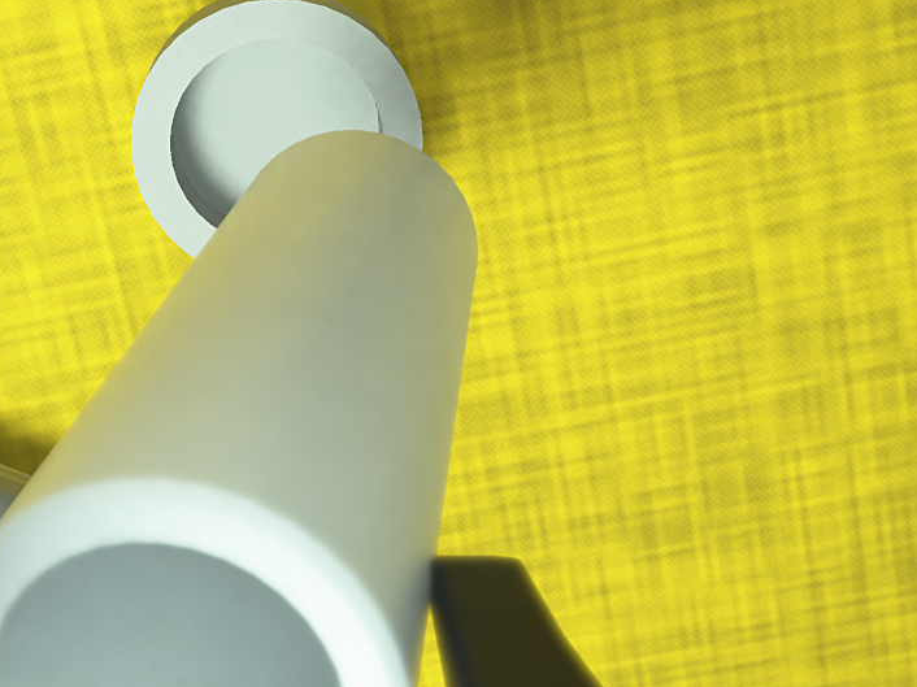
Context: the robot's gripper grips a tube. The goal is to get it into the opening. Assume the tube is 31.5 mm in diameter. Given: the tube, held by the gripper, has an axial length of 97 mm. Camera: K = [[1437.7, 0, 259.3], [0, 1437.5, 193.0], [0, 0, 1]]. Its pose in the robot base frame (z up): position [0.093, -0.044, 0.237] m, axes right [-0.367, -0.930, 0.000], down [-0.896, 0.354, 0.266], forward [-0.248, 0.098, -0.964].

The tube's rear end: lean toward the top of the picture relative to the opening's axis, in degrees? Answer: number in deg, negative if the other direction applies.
0
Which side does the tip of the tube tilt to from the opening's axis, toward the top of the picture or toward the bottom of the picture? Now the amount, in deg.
0 degrees
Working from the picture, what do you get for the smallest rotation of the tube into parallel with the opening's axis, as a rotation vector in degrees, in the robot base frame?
[10, -4, 0]
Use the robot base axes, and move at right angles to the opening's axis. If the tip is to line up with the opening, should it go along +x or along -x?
+x
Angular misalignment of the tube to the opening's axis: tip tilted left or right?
right
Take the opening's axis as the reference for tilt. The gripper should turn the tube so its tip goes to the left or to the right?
So the tip goes to the left.
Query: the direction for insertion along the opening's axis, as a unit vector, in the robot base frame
[0.00, 0.00, -1.00]
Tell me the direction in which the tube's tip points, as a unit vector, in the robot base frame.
[-0.06, -0.18, -0.98]
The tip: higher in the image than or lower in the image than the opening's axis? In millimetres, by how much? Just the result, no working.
lower, 2.5 mm
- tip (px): x=354, y=249
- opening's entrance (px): x=276, y=144
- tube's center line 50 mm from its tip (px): x=288, y=408
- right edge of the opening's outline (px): x=383, y=144
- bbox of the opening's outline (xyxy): [170, 38, 383, 246]
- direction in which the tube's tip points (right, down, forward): [0.19, -0.27, 0.95]
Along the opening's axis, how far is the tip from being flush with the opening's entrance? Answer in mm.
Can't tell exactly when looking along the axis: probably 30 to 54 mm. A side view would settle it.
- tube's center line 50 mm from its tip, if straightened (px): x=387, y=409
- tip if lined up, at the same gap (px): x=281, y=230
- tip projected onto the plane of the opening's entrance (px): x=335, y=159
